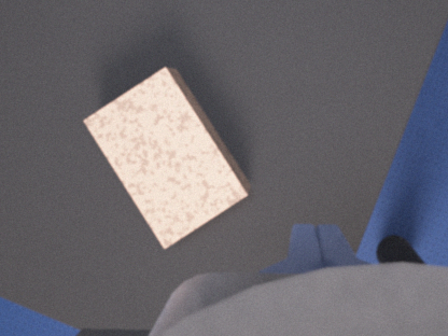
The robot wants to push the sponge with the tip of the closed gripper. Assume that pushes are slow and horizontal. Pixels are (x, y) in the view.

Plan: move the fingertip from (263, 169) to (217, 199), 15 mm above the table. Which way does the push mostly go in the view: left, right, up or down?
left

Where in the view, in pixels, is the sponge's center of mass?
(170, 154)

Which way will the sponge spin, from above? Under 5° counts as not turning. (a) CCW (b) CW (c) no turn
b
